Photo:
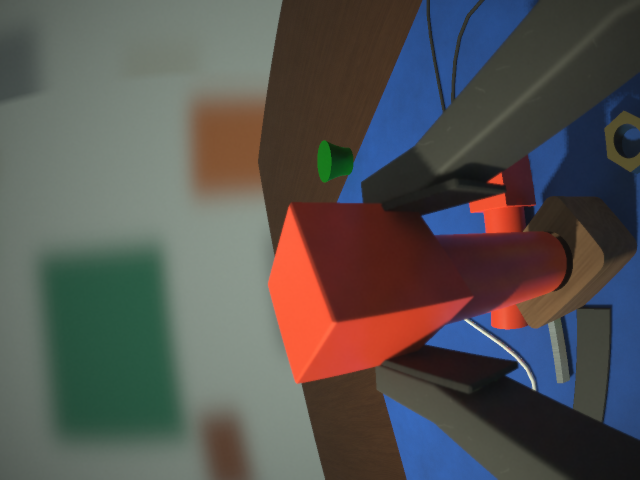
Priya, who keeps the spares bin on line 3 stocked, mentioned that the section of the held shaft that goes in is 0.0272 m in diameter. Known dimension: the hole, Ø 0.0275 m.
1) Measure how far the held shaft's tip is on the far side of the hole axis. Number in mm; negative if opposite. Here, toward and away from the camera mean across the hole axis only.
-1.5

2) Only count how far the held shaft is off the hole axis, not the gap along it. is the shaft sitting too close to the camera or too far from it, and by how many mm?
too close to the camera, 1.5 mm

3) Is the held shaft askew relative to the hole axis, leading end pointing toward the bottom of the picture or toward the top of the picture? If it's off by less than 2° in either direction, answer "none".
none

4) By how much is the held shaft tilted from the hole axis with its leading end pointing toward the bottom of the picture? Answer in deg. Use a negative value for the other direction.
+1
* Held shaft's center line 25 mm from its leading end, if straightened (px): [504, 271]
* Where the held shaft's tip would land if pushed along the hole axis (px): [550, 260]
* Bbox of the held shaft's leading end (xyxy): [515, 231, 566, 294]
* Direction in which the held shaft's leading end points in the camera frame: [0.91, -0.03, 0.40]
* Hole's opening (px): [548, 261]
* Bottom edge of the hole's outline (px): [553, 291]
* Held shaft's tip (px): [539, 262]
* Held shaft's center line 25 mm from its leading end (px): [509, 268]
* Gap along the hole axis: 9.4 mm

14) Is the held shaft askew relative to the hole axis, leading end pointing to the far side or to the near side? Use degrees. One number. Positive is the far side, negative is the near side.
+6

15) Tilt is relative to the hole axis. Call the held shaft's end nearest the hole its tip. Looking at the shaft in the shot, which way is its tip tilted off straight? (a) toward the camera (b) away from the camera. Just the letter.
b
